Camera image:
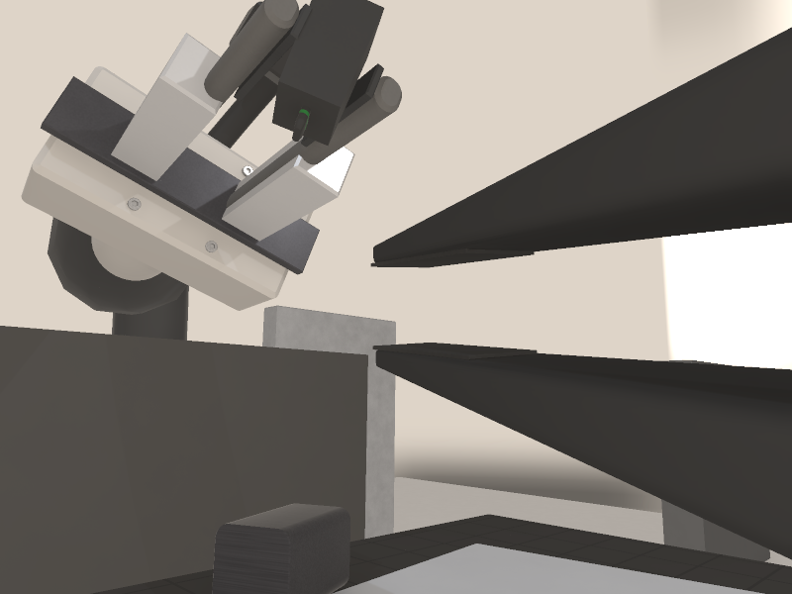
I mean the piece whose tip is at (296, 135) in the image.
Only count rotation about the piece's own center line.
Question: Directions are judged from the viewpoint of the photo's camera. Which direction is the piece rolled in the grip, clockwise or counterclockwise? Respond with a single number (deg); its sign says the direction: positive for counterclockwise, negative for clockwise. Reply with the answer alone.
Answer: +21.5
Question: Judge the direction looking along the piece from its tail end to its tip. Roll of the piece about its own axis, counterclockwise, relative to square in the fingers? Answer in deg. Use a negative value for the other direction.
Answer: -21.5
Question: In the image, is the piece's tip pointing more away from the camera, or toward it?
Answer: toward
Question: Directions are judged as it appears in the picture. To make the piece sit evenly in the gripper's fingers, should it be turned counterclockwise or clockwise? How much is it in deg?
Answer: clockwise, 21.5 degrees
